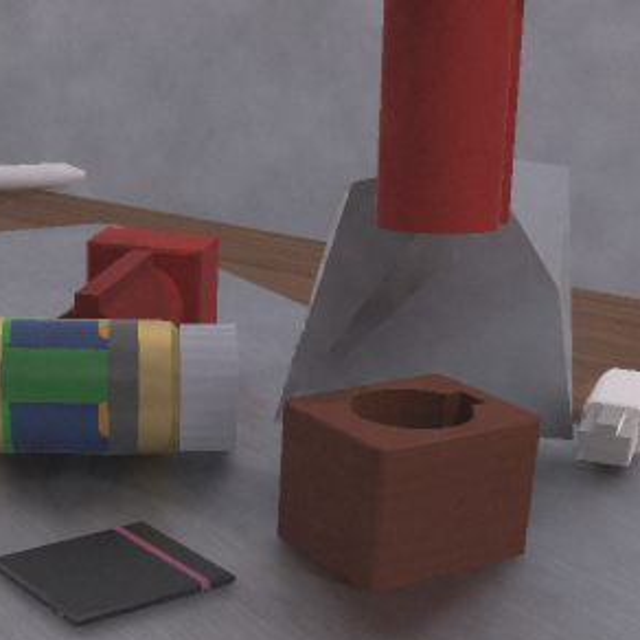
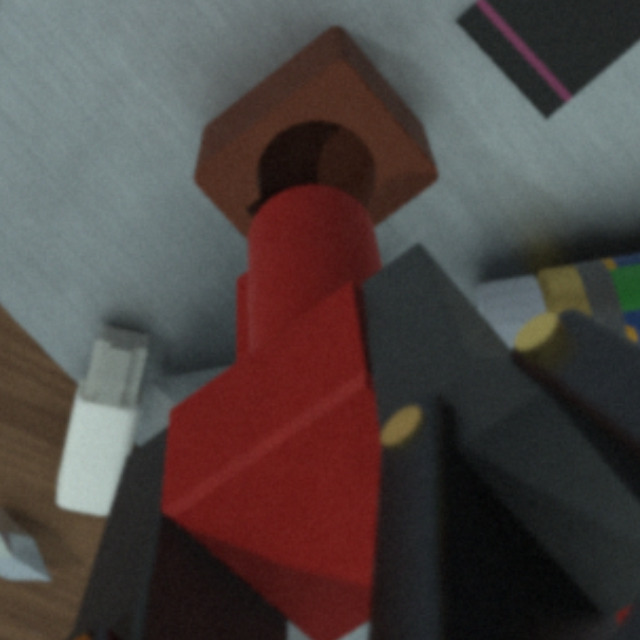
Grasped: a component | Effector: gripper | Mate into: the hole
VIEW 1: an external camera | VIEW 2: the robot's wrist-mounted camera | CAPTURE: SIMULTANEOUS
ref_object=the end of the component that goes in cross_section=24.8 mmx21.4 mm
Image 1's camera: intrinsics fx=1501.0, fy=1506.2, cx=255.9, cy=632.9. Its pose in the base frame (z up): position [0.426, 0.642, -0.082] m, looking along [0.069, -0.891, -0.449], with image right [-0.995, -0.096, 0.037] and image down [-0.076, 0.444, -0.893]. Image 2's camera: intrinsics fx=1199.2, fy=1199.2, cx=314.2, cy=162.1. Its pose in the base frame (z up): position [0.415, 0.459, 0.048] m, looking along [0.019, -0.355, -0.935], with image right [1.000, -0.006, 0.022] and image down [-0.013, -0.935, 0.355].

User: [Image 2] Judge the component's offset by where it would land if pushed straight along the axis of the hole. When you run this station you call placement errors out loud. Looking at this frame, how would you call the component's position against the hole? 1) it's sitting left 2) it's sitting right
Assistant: 1
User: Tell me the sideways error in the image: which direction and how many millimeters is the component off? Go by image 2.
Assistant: Left, 1.5 mm
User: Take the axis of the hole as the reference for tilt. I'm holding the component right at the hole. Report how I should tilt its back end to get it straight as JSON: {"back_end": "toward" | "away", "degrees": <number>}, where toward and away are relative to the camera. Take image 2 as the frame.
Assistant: {"back_end": "toward", "degrees": 5}
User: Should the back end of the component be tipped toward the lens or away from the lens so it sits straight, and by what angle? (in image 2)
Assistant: Toward the lens, 5°
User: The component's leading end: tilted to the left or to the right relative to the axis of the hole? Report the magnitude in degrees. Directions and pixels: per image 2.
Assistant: Left, 2°
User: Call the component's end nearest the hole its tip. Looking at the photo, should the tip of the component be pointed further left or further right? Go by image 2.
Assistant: It should be pointed further right.
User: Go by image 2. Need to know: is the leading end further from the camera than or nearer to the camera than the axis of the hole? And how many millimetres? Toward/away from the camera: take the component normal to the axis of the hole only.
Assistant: Nearer, 1.6 mm
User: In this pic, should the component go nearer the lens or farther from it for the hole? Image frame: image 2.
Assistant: Farther
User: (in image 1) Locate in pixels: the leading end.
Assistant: (436, 226)
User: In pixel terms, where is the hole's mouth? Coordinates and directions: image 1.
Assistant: (412, 408)
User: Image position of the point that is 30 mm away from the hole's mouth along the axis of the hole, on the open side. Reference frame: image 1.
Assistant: (426, 243)
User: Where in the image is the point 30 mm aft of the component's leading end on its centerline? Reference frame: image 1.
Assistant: (446, 39)
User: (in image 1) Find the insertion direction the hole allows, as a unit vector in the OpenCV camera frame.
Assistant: [-0.04, 0.89, 0.45]
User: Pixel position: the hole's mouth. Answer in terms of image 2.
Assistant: (316, 177)
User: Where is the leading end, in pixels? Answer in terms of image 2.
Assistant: (311, 242)
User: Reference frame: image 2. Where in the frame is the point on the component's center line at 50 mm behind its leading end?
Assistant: (333, 431)
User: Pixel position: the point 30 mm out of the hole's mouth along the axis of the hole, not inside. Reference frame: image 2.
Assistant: (320, 242)
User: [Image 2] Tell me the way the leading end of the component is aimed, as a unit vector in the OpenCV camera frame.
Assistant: [-0.06, -0.43, 0.90]
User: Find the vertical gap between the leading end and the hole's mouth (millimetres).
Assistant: 33.4 mm
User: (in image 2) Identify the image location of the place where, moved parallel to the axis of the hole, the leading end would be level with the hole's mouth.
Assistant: (308, 169)
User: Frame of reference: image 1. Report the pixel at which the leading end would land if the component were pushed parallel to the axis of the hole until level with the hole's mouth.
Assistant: (420, 411)
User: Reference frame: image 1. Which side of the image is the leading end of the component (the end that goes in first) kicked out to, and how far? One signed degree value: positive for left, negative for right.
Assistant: -2°
